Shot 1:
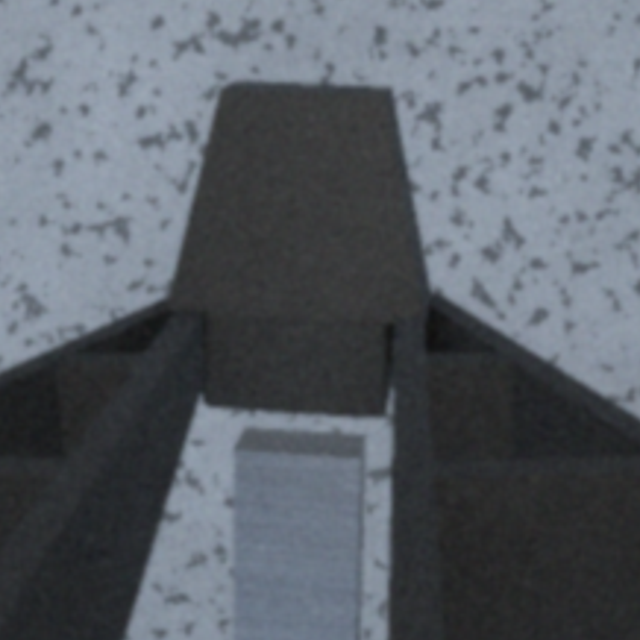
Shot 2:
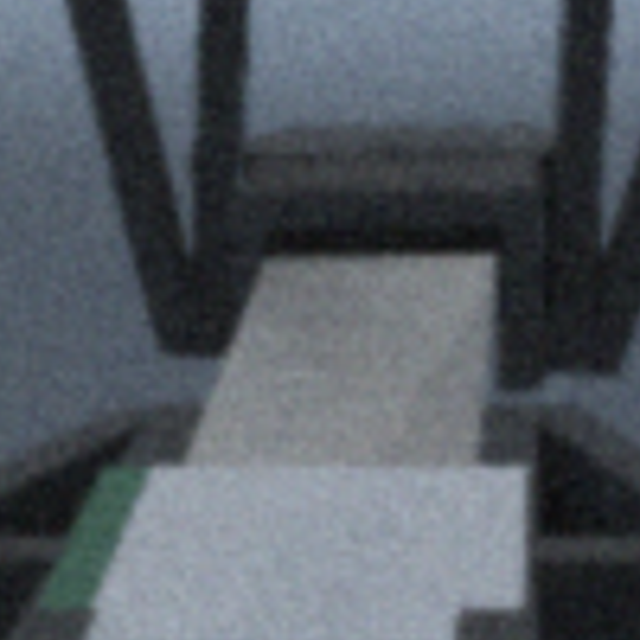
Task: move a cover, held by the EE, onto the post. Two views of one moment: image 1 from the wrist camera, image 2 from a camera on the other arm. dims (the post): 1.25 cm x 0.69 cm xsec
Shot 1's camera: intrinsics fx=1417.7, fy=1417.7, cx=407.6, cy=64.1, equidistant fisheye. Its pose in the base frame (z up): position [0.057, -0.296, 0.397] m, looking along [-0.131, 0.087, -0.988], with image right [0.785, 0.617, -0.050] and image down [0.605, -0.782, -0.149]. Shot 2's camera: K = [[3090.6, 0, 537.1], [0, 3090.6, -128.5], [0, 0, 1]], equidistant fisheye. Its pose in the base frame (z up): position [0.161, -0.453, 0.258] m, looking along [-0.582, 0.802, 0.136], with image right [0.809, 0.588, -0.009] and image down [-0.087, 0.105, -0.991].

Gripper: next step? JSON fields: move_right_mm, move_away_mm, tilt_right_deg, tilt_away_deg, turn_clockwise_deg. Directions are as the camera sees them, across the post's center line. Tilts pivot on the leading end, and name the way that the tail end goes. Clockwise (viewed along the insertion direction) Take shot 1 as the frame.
{"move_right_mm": 0.0, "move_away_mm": 0.1, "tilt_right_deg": 0, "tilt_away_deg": 0, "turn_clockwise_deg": 0}
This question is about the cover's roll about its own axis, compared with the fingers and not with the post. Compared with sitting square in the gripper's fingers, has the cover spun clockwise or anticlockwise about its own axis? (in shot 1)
Clockwise
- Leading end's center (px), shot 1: (301, 394)
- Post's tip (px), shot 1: (300, 442)
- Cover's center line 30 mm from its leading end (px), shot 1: (307, 93)
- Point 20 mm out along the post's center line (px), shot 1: (303, 248)
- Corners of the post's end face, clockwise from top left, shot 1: (244, 426), (366, 434), (359, 458), (232, 450)
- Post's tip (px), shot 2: (382, 318)
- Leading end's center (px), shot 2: (387, 294)
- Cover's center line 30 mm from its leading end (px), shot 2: (412, 184)
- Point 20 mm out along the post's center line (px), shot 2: (400, 237)
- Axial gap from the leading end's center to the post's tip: 5.1 mm
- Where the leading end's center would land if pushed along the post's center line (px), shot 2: (382, 316)
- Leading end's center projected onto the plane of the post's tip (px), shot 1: (300, 442)
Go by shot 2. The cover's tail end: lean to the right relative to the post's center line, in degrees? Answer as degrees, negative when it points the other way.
0
